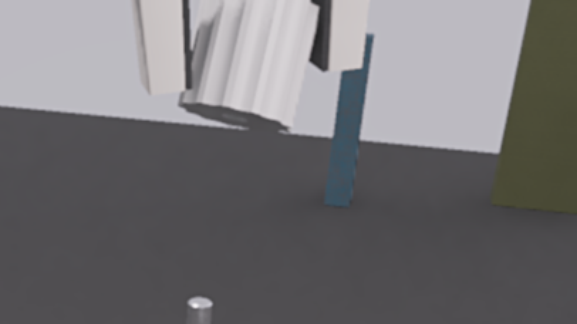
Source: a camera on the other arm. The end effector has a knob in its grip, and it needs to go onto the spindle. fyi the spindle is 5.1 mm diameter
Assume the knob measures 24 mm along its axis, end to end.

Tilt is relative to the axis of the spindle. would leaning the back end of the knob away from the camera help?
no

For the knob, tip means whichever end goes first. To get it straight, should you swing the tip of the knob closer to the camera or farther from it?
farther

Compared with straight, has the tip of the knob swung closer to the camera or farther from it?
closer

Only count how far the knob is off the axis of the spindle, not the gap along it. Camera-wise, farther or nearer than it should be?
Farther

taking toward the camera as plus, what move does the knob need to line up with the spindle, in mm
+7.9 mm

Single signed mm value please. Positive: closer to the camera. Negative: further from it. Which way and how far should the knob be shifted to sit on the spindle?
7.9

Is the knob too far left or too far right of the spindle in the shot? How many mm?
Right, 4.3 mm

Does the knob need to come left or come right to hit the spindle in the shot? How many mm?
Left, 4.3 mm

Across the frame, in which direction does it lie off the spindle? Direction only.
right

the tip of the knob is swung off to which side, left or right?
left
